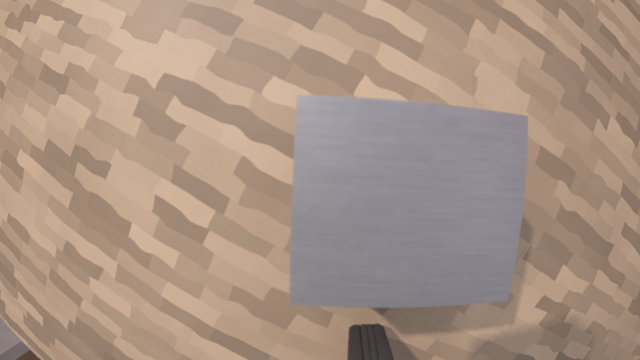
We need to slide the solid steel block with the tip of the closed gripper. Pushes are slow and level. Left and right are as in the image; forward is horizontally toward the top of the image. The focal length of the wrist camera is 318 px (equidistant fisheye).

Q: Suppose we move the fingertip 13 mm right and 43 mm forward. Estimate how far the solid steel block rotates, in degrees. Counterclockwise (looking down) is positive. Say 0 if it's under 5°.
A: 10
